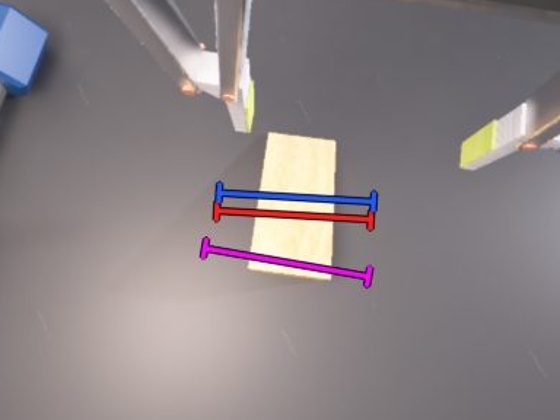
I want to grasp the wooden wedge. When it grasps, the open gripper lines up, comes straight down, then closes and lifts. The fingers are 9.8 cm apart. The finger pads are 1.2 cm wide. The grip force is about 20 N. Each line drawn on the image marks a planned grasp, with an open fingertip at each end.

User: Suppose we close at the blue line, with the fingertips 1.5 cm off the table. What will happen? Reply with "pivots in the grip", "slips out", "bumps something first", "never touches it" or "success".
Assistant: success
